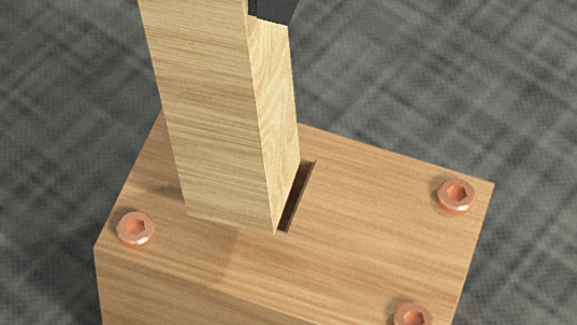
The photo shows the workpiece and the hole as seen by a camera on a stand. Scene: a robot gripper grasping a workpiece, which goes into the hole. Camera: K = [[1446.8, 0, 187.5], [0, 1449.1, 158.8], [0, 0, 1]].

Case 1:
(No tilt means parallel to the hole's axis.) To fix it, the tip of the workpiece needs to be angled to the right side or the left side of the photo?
It needs to be angled to the left side.
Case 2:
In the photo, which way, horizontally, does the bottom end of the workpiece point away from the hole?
Right
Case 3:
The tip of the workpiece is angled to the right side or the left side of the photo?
It is angled to the right side.
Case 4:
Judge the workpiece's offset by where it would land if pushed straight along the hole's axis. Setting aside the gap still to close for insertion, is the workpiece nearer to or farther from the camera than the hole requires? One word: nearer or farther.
nearer
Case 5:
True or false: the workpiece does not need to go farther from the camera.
False
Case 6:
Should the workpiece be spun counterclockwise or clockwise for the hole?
Clockwise
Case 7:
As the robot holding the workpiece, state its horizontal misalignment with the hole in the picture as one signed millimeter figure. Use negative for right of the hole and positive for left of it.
+2.2 mm
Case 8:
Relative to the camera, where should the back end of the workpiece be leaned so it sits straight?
Away from the camera
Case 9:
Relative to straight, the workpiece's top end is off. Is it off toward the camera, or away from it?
toward
